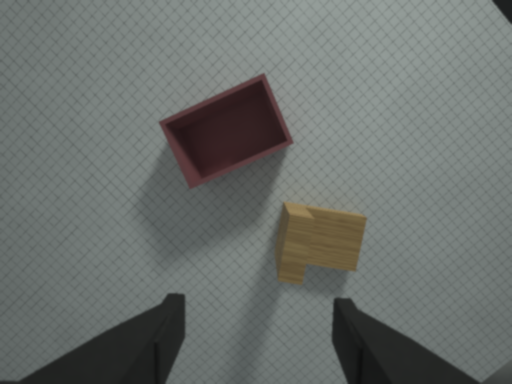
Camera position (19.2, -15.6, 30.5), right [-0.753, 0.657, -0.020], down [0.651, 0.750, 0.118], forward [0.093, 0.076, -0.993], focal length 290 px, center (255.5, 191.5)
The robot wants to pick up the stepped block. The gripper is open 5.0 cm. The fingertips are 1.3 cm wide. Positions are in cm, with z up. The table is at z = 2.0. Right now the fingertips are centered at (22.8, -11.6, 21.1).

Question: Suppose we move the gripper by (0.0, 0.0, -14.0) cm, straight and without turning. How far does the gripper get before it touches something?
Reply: About 12.5 cm

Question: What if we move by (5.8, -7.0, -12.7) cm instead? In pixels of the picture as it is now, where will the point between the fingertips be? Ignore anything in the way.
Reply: (144, 208)

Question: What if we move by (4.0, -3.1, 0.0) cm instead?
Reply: (111, 324)

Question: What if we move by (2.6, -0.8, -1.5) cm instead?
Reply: (196, 321)

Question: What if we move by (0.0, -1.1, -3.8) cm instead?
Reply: (244, 256)
